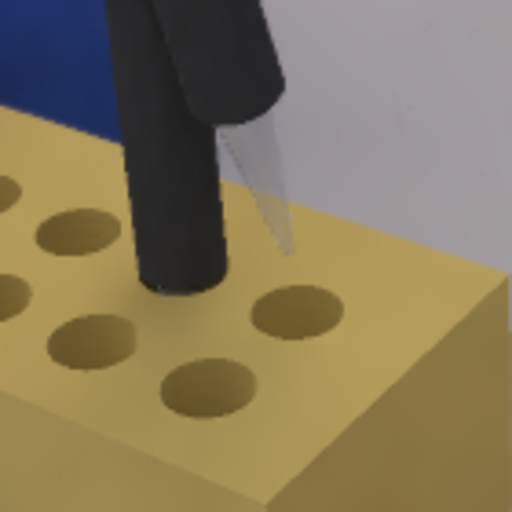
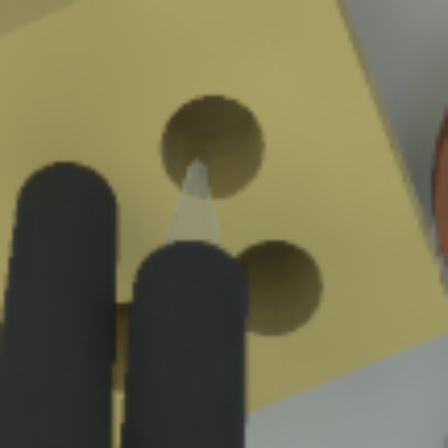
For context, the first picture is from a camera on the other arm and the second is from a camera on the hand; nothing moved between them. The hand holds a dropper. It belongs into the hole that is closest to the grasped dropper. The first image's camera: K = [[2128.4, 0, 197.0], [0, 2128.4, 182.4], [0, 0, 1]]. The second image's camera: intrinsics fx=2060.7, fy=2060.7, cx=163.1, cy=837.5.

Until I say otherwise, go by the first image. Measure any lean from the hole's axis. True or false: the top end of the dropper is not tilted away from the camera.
True
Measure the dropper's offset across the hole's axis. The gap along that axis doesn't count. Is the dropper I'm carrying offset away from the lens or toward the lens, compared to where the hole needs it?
It's offset away from the lens.
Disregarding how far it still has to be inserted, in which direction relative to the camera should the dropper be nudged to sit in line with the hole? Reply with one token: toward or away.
toward
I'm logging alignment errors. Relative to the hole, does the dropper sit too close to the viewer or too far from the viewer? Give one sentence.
It sits too far from the viewer.
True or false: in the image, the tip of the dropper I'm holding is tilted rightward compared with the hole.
True
